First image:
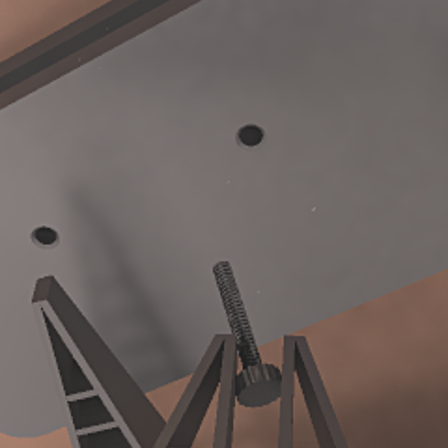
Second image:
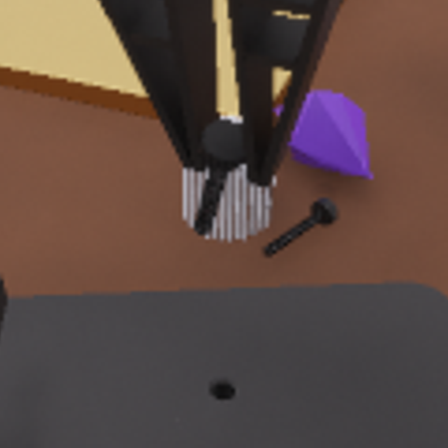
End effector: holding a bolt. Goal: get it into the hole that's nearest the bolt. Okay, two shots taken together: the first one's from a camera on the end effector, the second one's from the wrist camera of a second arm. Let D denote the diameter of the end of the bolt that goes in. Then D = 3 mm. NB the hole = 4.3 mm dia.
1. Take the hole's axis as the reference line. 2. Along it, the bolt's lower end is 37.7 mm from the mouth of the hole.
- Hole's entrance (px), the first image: (251, 137)
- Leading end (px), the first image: (221, 266)
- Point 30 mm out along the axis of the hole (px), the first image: (252, 236)
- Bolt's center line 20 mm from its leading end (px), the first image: (254, 371)
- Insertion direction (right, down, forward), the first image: [-0.01, -0.68, 0.73]
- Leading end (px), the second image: (202, 228)
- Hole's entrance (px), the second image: (223, 388)
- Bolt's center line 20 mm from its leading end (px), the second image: (222, 156)
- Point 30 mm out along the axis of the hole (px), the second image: (228, 272)
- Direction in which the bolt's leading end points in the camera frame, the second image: [-0.17, 0.44, 0.88]
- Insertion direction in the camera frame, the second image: [-0.04, 0.70, 0.71]
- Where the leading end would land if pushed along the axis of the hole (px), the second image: (199, 380)
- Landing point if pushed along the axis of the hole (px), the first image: (224, 138)

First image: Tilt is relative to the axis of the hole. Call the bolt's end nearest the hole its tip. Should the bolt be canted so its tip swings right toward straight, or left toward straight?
Right

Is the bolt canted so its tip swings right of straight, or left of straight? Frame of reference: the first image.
Left

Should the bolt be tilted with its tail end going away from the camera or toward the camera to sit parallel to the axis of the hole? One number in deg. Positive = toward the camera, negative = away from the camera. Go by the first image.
+13

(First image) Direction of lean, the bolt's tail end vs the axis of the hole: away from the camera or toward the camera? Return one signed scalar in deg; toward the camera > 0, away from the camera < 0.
-13

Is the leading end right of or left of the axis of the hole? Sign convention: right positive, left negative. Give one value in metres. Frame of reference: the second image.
-0.0045

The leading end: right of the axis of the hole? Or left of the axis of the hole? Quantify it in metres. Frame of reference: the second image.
Left, 0.0045 m
